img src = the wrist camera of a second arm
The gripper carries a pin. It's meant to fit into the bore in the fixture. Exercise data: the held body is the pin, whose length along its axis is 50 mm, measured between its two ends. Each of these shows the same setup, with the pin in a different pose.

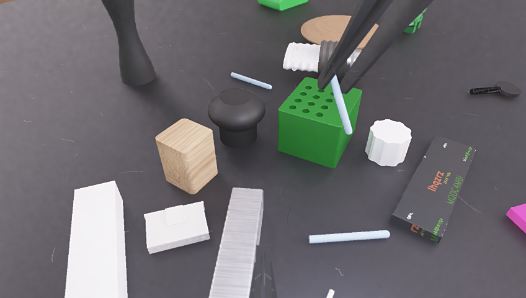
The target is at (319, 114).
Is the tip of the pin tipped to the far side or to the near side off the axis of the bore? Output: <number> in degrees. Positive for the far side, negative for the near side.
8

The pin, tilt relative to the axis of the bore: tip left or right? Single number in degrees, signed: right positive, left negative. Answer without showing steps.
20

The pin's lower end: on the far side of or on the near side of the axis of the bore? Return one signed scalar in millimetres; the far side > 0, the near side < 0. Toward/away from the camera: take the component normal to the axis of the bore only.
-18.2
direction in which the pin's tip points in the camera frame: [0.37, 0.67, 0.64]

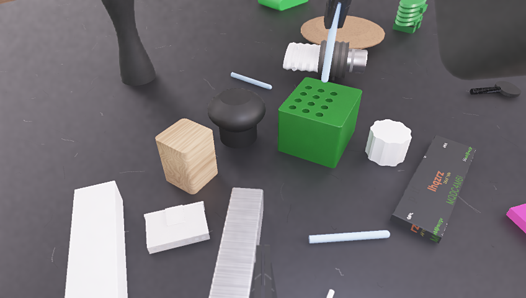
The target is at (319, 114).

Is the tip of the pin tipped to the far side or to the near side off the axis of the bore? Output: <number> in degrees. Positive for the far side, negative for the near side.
-3

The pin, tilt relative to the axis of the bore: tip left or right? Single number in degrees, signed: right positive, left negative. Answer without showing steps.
-2

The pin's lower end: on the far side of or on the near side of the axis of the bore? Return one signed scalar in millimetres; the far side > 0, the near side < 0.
-2.0
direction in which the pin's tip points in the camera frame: [-0.04, 0.79, 0.61]

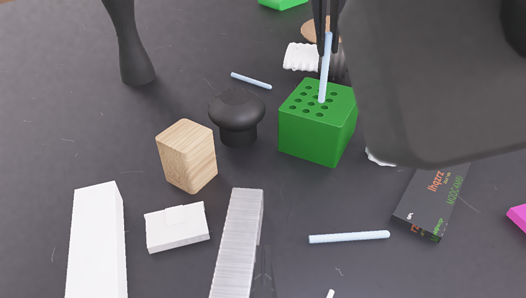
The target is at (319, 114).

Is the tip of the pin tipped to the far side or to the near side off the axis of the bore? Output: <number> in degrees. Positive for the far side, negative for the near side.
0

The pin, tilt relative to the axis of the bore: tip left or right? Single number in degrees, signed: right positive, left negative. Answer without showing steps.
0

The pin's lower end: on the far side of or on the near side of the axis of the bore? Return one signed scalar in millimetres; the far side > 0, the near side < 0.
0.2
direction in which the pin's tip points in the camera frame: [0.01, 0.76, 0.65]

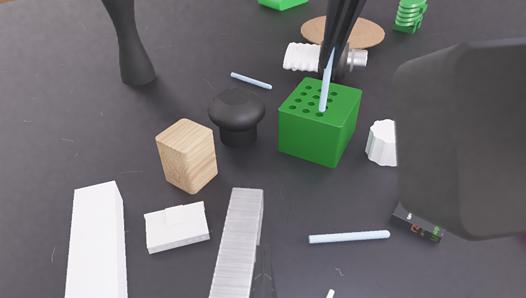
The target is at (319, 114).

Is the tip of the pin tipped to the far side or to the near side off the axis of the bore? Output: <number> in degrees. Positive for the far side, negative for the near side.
4

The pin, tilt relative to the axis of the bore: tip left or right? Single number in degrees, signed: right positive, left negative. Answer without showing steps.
-1

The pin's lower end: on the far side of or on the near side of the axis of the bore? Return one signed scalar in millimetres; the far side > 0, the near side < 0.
2.4
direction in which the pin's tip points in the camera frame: [0.00, 0.71, 0.70]

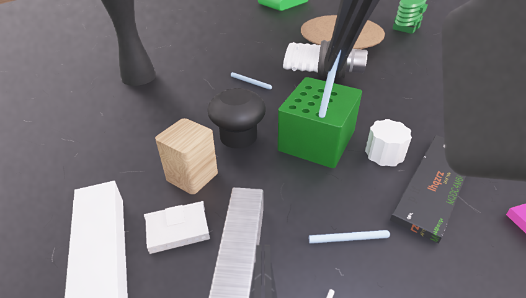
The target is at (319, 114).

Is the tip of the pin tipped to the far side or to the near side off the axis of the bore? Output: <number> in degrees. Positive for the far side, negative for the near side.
-2

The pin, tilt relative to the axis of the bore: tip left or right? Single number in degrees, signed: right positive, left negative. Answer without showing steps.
-6

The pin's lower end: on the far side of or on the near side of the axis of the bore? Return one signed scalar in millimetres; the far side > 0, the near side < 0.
-4.8
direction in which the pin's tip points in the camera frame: [-0.09, 0.77, 0.63]

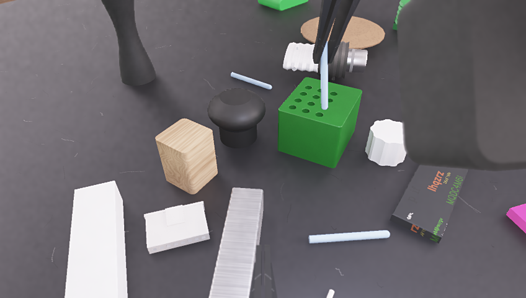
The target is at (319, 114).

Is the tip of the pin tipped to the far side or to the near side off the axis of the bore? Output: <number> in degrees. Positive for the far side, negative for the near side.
1

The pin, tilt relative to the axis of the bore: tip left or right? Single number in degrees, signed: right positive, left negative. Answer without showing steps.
6
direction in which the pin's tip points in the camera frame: [0.12, 0.75, 0.65]

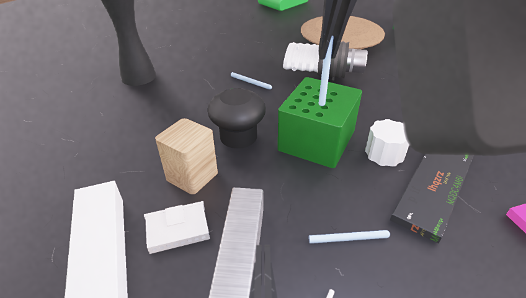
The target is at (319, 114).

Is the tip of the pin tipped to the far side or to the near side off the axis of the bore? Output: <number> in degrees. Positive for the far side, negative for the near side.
0

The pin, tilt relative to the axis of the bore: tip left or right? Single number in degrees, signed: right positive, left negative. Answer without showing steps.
0

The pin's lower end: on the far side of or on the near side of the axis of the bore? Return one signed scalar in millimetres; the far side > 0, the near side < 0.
0.8
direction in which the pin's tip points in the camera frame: [0.01, 0.76, 0.65]

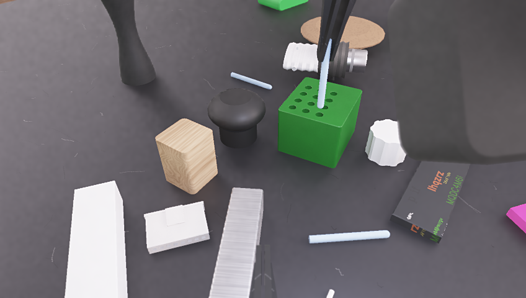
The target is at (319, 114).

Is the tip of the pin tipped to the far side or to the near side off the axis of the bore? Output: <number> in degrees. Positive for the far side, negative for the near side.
0

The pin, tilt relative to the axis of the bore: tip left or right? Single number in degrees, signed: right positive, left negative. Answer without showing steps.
0

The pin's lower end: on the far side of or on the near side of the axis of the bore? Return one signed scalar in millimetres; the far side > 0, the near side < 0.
0.0
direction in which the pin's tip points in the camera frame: [0.01, 0.76, 0.65]
